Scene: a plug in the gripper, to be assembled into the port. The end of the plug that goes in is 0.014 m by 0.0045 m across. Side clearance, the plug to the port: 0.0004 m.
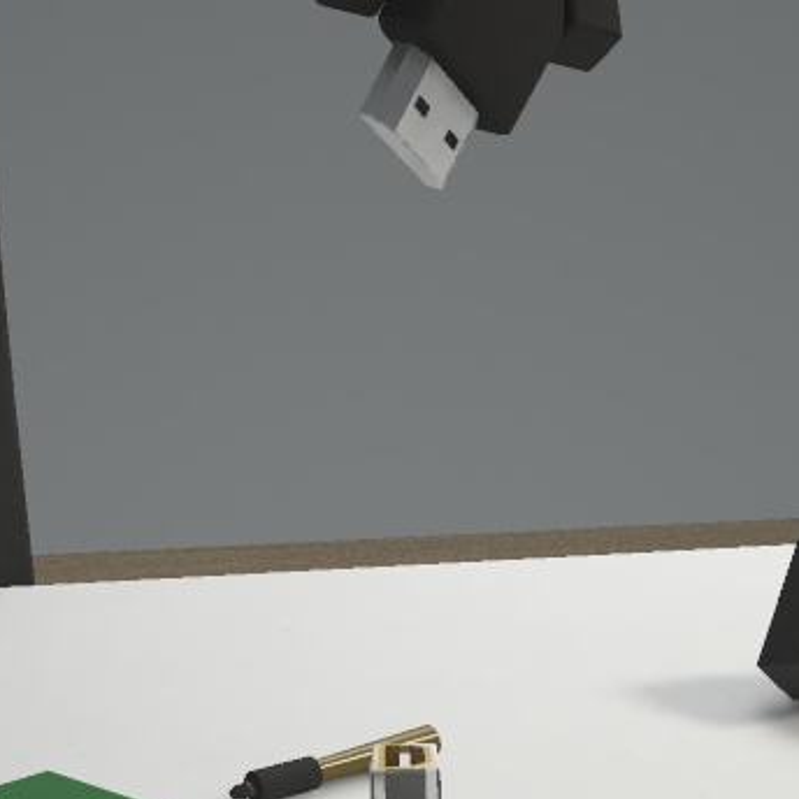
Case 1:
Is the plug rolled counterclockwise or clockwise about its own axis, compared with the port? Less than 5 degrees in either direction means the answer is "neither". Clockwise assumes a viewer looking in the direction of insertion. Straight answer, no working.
Clockwise

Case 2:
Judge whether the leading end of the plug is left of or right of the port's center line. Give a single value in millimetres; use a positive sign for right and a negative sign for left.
3

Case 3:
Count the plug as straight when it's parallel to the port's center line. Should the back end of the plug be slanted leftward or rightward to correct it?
It should be slanted leftward.

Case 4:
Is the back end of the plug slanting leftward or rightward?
It slants rightward.

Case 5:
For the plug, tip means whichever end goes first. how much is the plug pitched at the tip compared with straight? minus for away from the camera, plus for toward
+4°

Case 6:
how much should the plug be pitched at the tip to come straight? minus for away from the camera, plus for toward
-4°

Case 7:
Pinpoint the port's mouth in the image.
(404,755)

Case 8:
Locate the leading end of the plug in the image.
(405,155)

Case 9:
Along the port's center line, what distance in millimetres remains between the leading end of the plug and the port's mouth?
72 mm

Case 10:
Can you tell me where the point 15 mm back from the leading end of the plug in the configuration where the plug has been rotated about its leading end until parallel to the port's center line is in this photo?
(401,10)

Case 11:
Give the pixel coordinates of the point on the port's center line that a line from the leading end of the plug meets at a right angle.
(384,158)

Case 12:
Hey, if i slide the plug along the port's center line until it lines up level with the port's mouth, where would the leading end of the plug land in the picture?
(423,756)
